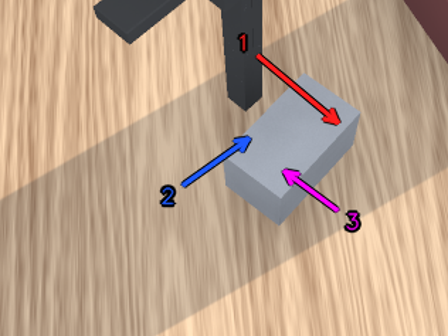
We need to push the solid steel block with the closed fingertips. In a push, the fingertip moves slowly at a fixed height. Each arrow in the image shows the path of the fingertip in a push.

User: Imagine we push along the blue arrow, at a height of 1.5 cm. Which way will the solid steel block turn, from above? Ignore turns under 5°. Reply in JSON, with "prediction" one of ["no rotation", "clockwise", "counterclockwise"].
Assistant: {"prediction": "no rotation"}
